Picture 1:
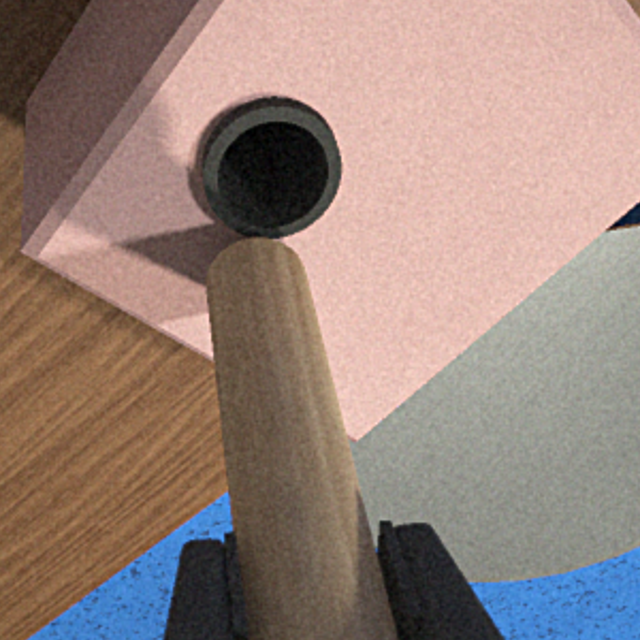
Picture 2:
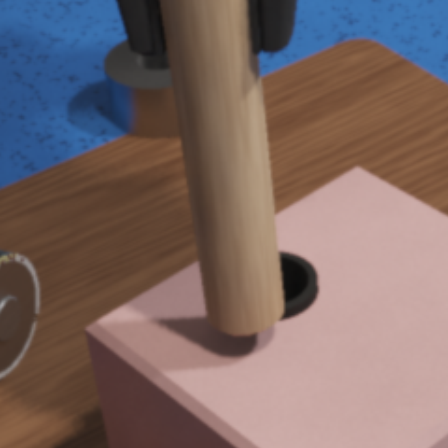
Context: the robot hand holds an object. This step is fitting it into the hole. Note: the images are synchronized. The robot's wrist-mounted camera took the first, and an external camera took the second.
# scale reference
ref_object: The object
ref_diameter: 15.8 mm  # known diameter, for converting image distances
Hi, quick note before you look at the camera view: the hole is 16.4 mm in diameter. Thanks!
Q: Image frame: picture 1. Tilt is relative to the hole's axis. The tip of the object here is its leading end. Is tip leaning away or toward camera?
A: away
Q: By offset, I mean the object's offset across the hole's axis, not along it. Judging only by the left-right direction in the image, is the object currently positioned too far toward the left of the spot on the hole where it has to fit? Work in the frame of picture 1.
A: Yes
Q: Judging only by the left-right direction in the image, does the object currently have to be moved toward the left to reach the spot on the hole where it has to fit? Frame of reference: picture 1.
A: No
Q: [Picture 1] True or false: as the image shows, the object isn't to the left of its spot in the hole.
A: False
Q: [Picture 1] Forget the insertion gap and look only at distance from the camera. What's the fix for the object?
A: Move it toward the camera.
